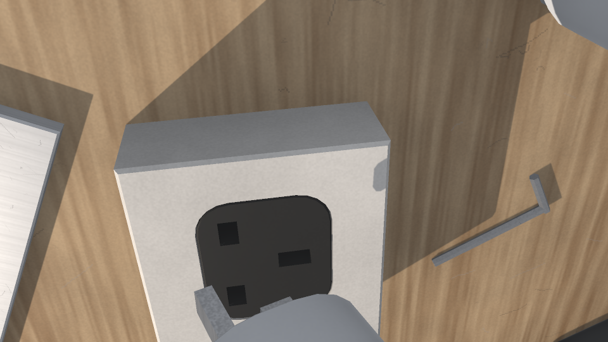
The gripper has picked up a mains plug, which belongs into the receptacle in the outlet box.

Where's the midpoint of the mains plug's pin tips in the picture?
[246, 317]
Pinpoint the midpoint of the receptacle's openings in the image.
[267, 261]
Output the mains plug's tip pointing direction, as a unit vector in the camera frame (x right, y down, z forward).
[-0.48, -0.46, 0.75]
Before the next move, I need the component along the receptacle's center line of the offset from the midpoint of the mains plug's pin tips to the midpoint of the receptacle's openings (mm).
20.9
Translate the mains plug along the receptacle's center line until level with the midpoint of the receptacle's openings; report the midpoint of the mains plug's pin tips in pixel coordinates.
[241, 260]
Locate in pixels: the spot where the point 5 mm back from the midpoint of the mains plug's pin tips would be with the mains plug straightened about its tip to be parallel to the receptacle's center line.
[247, 334]
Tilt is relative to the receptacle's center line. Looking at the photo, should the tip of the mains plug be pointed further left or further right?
It should be pointed further right.
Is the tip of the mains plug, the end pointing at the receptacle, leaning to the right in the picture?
No
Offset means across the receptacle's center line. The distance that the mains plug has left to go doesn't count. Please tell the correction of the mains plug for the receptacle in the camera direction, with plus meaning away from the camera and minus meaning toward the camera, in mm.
+1.7 mm
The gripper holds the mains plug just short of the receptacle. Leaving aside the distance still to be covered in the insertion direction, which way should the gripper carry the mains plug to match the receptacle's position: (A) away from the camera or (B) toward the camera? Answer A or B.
A
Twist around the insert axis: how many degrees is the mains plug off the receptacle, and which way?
2°, clockwise
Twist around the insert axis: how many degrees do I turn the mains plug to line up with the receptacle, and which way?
2°, counterclockwise
